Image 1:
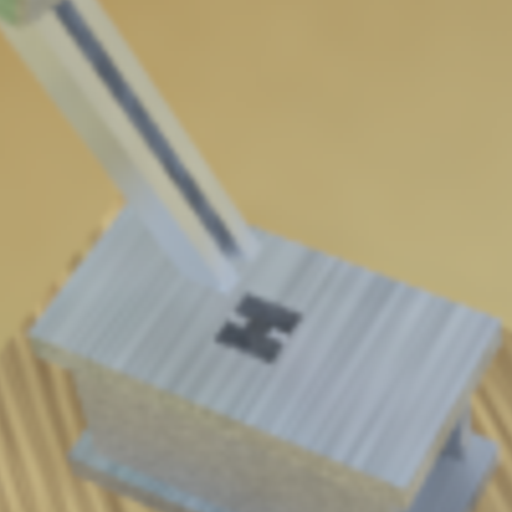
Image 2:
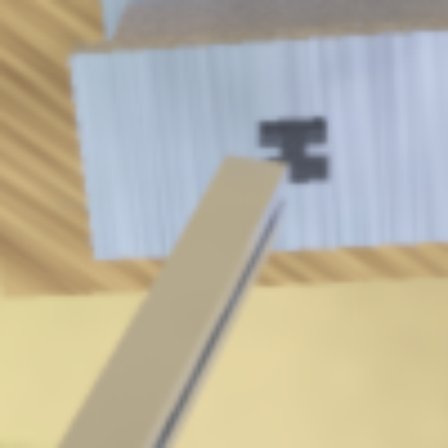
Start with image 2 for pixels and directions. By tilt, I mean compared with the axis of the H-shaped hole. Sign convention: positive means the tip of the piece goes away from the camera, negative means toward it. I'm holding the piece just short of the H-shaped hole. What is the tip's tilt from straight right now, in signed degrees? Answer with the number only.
-11
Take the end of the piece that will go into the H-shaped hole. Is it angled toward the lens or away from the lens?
Toward the lens
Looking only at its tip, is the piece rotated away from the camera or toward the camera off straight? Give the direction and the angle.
Toward the camera, 11°
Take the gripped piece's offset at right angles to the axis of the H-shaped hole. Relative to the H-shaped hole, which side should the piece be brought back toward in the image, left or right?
Right
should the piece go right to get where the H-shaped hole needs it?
yes
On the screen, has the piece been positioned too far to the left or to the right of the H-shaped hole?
It has been positioned too far to the left.
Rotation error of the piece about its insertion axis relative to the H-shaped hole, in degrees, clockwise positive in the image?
+7
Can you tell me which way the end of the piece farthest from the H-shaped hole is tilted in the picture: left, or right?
Left
